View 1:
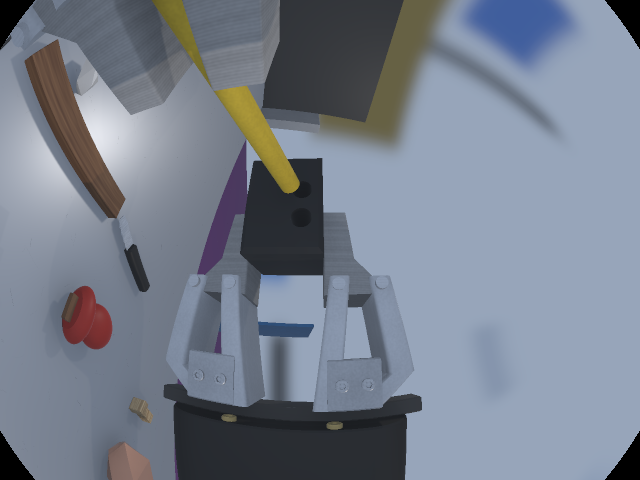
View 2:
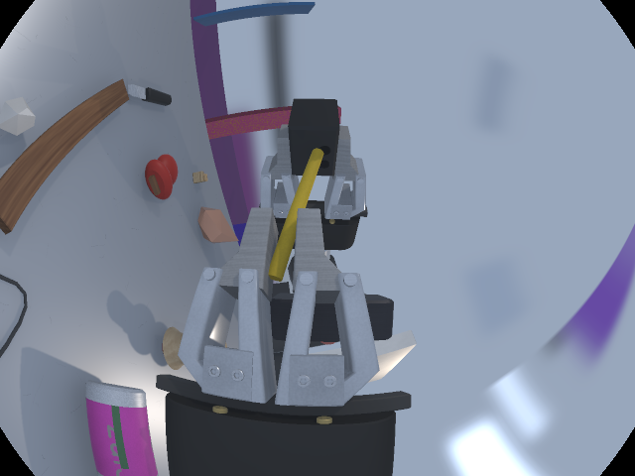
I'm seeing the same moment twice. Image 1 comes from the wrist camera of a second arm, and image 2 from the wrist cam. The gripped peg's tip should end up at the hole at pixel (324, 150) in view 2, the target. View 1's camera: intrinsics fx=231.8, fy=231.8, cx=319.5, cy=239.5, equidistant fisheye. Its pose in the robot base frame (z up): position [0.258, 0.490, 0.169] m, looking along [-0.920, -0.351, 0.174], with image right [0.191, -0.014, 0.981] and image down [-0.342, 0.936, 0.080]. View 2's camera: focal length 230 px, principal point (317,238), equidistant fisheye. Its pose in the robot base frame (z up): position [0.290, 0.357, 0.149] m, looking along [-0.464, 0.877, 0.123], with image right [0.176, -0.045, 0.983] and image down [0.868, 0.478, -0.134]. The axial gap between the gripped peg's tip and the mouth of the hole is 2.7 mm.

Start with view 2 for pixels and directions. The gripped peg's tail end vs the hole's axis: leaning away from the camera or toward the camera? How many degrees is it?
0.2° away

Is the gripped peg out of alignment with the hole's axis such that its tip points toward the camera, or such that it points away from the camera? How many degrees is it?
0.2° toward

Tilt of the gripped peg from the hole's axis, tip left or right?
right

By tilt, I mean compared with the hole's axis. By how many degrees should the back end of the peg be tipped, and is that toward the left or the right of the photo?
12.6°, toward the right.

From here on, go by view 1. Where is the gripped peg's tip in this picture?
(290,184)

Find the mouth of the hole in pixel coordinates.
(302,189)

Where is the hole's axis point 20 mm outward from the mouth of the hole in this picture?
(297,152)

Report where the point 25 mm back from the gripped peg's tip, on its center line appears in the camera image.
(260,136)

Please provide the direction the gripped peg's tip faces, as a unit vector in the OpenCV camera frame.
[0.22, 0.33, 0.92]

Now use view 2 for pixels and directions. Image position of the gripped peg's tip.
(317,152)

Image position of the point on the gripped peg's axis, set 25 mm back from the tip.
(306,183)

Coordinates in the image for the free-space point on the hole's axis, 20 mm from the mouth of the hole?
(324,174)

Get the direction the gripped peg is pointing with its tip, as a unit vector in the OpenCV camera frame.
[0.23, -0.86, 0.46]

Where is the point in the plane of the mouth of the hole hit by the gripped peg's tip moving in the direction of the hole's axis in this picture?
(318,150)

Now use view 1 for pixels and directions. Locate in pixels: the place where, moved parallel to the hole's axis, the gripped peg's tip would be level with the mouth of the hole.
(291,189)
